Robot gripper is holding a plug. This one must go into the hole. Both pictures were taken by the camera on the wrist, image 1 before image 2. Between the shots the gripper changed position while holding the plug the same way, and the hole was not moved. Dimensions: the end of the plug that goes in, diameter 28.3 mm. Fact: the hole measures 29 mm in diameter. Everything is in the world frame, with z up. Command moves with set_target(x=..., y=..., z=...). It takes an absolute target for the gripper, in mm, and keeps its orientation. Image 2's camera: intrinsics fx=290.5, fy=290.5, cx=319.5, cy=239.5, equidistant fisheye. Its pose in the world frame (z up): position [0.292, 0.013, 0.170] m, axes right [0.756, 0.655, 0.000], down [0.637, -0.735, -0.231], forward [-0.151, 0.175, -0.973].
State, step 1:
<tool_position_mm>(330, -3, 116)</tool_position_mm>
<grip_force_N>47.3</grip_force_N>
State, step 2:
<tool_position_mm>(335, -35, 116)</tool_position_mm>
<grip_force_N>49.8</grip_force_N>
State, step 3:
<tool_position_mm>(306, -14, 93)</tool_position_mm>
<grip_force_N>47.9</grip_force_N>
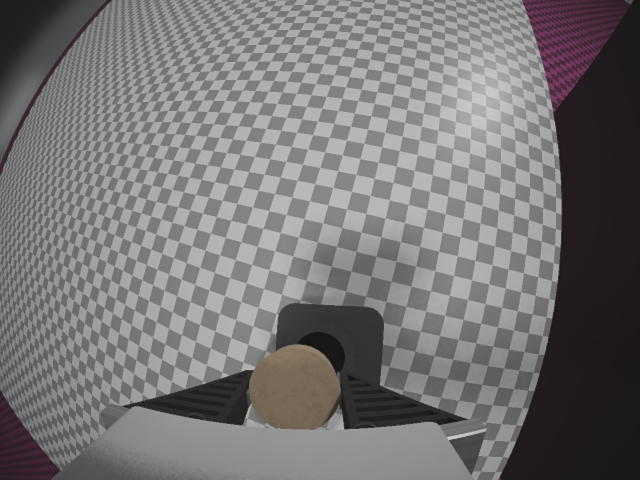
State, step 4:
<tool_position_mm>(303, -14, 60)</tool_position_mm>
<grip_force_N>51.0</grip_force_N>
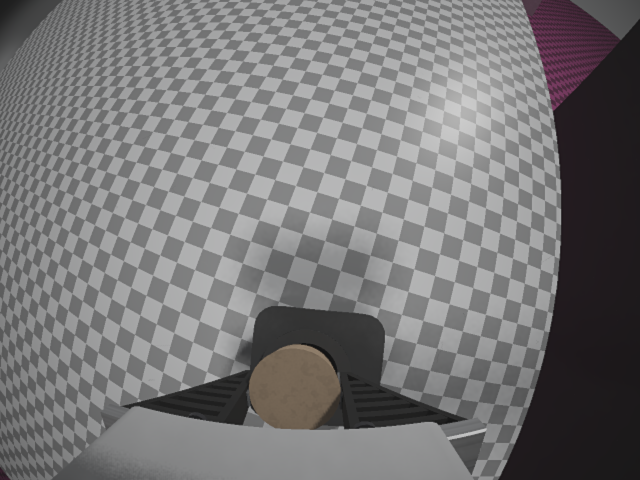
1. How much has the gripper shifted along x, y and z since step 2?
(-32, 21, -56)
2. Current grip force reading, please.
51.0 N
